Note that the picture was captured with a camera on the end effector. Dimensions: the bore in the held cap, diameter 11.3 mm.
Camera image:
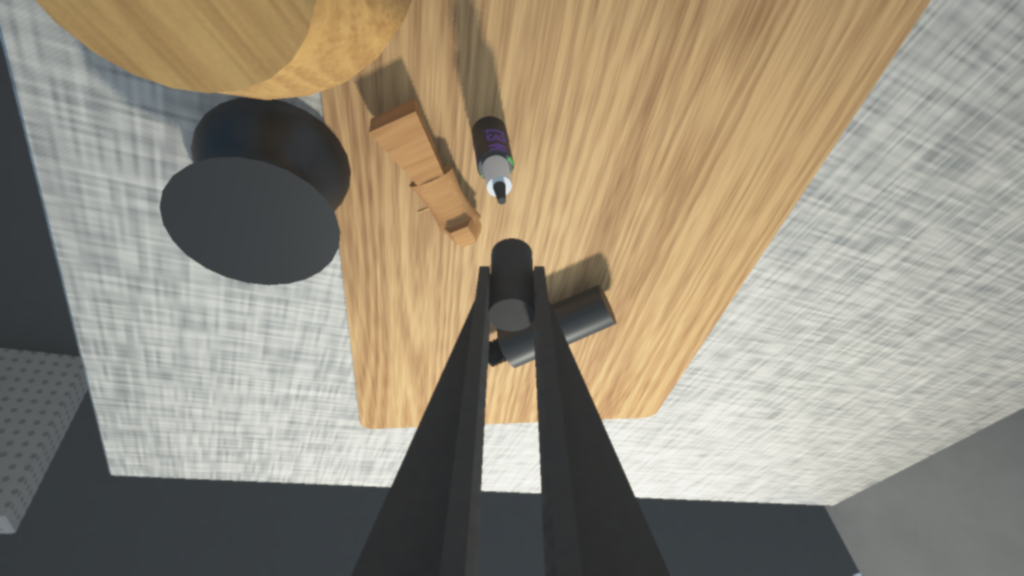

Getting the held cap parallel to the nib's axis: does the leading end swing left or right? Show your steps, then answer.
Leading end at (511, 253)
20 mm back along its center line: (511, 295)
If it were straight, that would be at (520, 297)
The difference has a component of 7.8 px left
At about 3.25 px/mm, that's 7.8 / 3.25 = 2.4 mm
Its rear end leans asin(2.4 / 20) = 7° that way, so its leading end points right
=> left

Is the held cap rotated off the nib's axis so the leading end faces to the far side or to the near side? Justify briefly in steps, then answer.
If it were straight, the held cap would be seen about 43° from end-on
It's seen about 40° from end-on
Its rear end leans 43 - 40 = 3° to the near side, so its leading end points to the far side
=> far side

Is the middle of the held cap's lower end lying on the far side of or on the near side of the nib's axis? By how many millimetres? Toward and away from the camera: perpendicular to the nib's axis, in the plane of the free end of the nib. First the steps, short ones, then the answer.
Leading end at (511, 253), nib at (502, 201)
Gap along the axis ≈ 26.9 mm
Pushed straight on, it lands at (502, 204)
Its miss has a component of 3.4 px to the far side
Scale that way ≈ 2.17 px/mm
Offset = 3.4 / 2.17 = 1.6 mm
=> 1.6 mm to the far side
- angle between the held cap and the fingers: 9°
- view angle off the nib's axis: 38°
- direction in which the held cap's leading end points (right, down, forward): [0.00, -0.69, 0.72]
